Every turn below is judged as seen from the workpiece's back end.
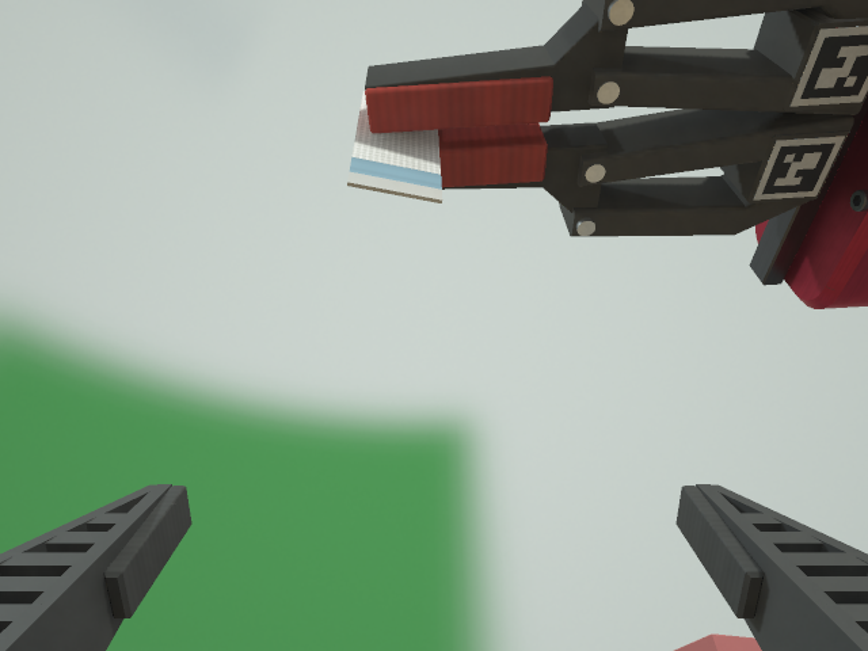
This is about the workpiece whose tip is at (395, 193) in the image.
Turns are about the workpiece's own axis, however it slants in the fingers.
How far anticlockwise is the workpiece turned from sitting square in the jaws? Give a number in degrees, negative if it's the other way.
16
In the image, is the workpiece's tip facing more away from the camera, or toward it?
toward
